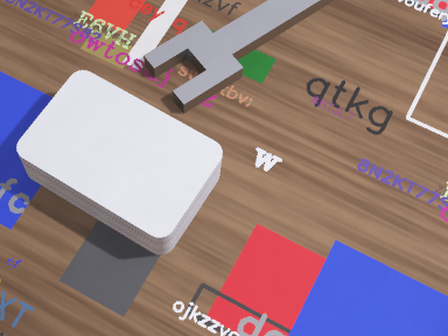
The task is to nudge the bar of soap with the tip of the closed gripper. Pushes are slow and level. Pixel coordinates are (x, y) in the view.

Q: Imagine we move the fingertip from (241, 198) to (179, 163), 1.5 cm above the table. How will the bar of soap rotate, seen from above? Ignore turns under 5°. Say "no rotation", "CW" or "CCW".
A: CCW
